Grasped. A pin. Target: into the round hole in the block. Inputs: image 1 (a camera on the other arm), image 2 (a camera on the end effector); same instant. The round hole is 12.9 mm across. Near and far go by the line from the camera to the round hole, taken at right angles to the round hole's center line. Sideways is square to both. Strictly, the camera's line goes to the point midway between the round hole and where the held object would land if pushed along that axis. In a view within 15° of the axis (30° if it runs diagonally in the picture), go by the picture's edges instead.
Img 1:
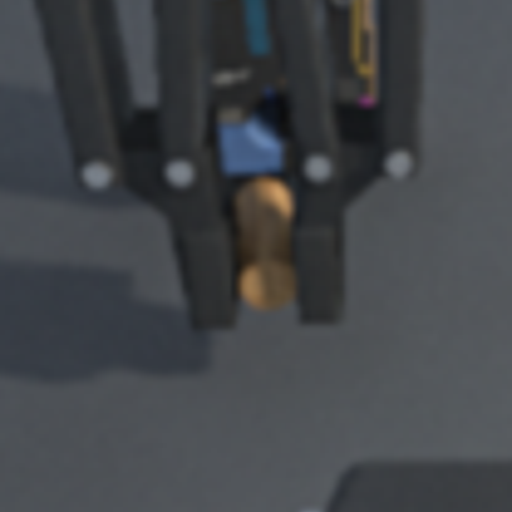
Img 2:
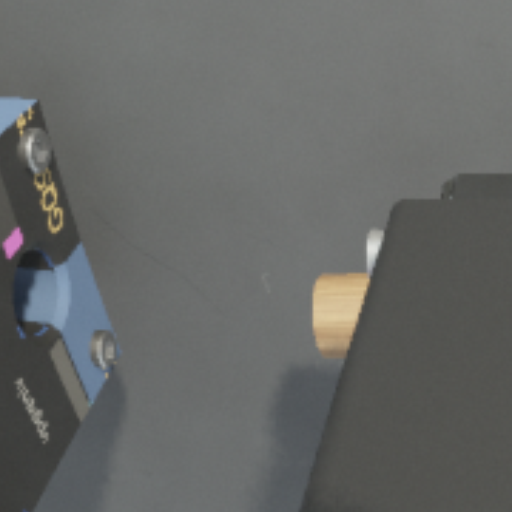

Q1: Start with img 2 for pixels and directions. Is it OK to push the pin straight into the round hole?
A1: Not yet. Tilt the pin's back end 3 degrees down in the image and 2 degrees away from the camera, pivoting on its tip. Shift the pin 1 mm up in the image and 3 mm towards the camera. Then guide it straight in.
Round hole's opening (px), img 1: (276, 120)
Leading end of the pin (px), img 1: (263, 202)
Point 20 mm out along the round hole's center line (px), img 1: (275, 153)
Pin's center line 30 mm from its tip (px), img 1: (268, 266)
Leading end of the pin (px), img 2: (325, 316)
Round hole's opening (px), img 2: (42, 293)
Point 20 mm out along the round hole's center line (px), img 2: (164, 304)
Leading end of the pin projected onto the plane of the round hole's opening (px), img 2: (53, 298)
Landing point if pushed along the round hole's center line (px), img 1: (267, 128)
